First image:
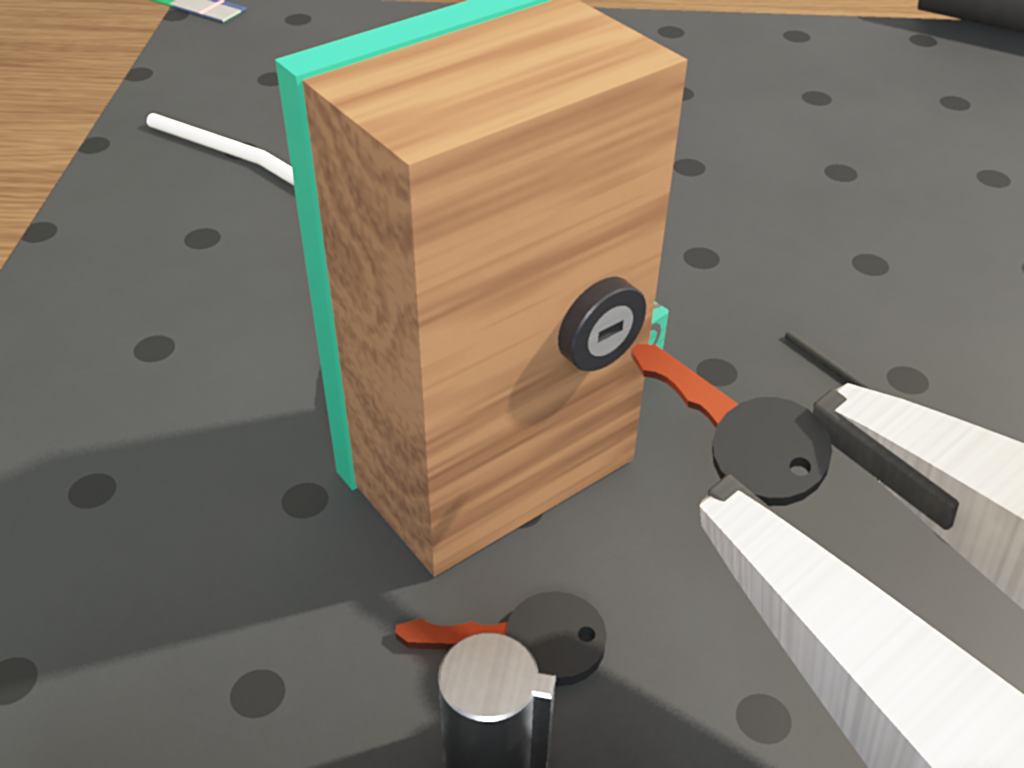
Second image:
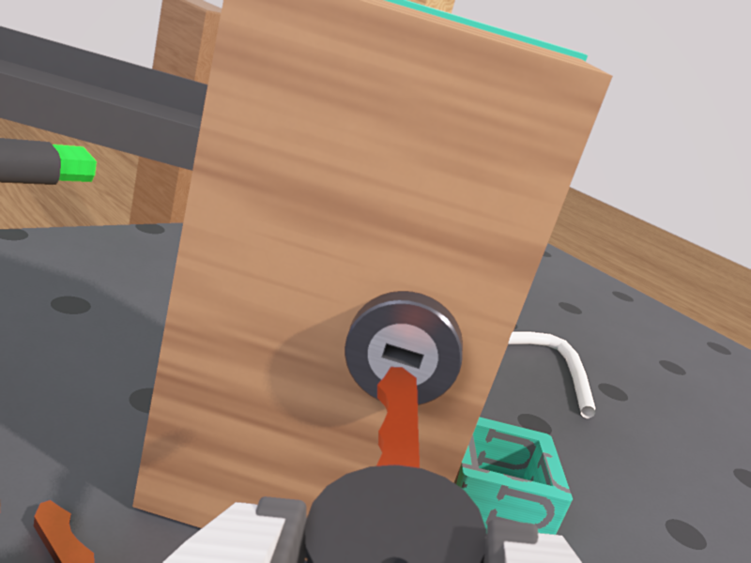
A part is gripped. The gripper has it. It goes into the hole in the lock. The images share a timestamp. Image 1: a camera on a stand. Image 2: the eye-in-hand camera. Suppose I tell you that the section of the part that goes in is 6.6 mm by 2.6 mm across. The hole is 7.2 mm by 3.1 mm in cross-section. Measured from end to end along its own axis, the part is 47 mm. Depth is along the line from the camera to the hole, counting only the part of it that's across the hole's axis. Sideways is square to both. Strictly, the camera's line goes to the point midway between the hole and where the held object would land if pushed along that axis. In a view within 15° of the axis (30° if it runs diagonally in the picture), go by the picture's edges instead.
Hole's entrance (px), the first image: [610, 331]
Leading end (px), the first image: [634, 350]
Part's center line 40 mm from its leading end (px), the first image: [789, 463]
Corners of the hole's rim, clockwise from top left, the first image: [598, 332], [623, 319], [622, 330], [597, 343]
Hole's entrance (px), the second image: [402, 356]
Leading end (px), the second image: [396, 373]
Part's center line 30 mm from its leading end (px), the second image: [395, 503]
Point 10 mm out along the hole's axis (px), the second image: [397, 383]
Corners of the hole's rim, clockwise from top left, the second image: [385, 342], [424, 354], [419, 369], [381, 357]
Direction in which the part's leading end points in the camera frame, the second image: [0.03, -0.46, 0.89]
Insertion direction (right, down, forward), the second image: [0.12, -0.36, 0.93]
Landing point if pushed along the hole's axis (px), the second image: [400, 351]
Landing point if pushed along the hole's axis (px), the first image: [608, 329]
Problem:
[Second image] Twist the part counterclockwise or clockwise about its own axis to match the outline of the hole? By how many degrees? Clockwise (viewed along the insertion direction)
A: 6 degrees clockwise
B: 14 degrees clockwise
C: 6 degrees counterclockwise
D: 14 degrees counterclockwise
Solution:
B
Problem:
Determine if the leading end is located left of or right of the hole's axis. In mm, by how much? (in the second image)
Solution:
Left, 0.5 mm
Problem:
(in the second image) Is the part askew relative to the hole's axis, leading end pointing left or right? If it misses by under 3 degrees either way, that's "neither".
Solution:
Left
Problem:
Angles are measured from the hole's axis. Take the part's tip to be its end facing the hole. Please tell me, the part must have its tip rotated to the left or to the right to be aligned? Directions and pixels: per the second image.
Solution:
To the right.
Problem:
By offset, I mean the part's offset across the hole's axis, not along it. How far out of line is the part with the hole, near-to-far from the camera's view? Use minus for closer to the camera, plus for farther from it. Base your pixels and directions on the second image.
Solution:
-0.8 mm
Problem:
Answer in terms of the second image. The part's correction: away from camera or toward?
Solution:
Away from the camera.
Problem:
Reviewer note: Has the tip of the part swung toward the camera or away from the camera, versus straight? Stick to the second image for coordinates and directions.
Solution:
The tip has swung 5° toward the camera.
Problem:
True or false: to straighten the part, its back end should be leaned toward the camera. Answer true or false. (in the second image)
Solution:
true
